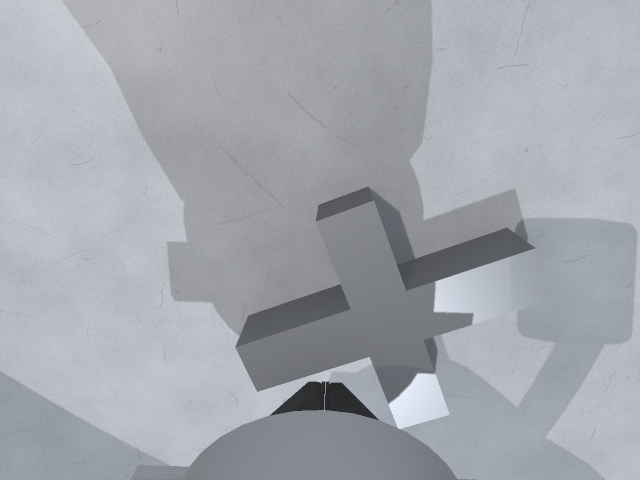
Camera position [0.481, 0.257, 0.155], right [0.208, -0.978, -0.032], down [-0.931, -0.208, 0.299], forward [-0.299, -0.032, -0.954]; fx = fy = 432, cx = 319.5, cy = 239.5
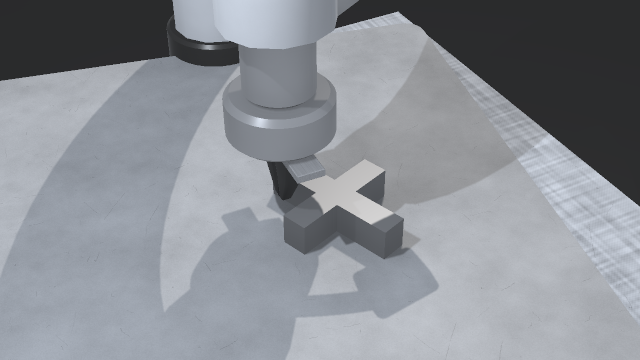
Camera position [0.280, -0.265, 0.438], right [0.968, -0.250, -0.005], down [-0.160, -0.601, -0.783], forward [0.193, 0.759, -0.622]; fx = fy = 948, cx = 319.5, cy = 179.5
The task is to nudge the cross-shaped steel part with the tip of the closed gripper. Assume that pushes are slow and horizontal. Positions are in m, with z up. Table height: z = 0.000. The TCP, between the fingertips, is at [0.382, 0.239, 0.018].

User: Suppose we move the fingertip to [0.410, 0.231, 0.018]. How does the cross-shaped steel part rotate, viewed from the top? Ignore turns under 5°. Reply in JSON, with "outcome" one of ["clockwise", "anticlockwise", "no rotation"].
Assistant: {"outcome": "clockwise"}
